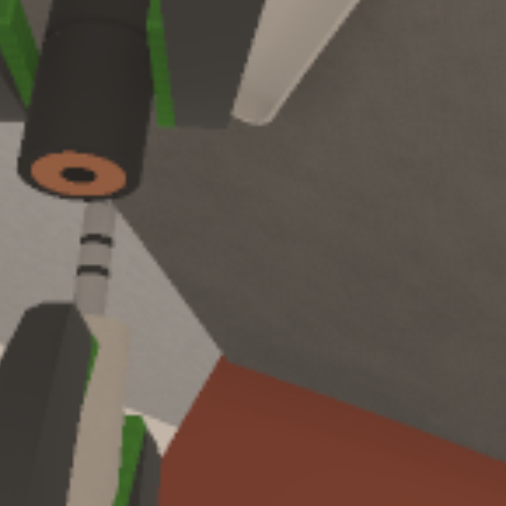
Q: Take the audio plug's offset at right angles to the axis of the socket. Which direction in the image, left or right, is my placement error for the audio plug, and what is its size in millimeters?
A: Right, 3 mm

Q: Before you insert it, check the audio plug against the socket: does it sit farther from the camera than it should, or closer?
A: Farther
